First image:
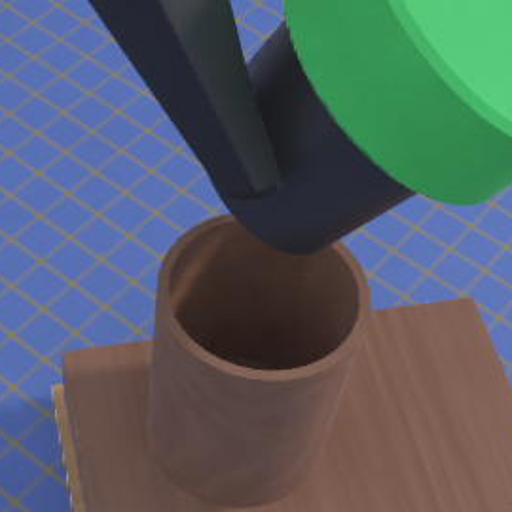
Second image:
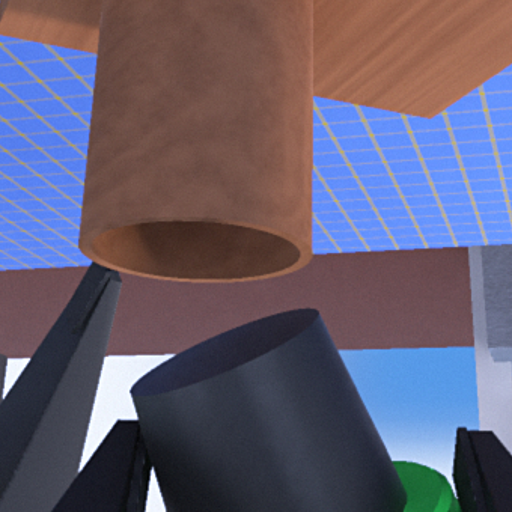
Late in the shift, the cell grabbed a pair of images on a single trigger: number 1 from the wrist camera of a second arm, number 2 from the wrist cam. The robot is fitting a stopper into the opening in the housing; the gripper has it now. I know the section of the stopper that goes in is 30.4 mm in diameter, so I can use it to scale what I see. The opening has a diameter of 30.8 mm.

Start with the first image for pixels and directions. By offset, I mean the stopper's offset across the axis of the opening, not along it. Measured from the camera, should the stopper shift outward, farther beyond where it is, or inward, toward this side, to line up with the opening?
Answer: Inward

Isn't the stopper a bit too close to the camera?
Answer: No

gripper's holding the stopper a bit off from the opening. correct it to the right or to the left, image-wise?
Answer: to the right

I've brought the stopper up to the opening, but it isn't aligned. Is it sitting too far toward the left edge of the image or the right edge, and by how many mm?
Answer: The left edge, 2 mm

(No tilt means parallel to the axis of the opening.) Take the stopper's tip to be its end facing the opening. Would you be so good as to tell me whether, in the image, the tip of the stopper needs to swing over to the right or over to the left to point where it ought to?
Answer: It needs to swing 32° over to the right.

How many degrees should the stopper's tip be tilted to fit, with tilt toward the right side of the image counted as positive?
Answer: 32°

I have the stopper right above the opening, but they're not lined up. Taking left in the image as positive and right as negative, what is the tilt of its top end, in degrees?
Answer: -32°
